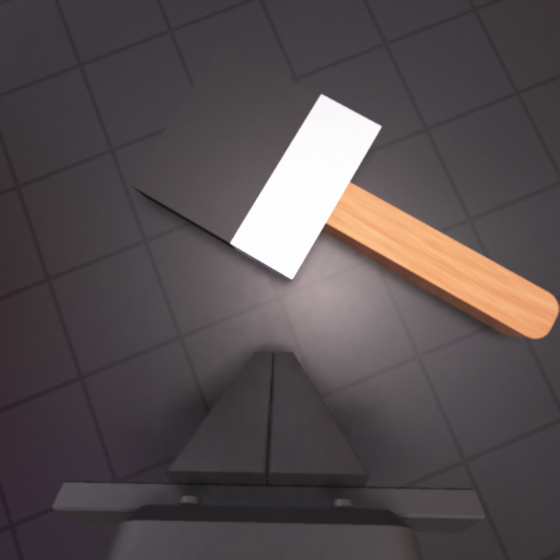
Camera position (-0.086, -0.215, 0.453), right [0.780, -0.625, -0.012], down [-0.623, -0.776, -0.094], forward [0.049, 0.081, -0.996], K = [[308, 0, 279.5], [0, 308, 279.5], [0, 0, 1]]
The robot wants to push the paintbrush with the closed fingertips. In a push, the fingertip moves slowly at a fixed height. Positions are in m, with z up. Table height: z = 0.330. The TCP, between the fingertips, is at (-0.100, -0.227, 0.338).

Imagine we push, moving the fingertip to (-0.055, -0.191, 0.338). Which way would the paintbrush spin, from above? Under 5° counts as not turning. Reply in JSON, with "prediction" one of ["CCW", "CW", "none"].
{"prediction": "none"}

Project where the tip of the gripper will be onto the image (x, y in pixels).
(306, 209)

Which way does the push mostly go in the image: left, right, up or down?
up

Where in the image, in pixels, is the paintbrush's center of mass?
(311, 194)

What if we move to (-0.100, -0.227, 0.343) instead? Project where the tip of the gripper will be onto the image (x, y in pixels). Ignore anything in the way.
(273, 359)

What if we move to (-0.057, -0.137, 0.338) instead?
(218, 109)

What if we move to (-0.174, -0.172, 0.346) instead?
(8, 370)
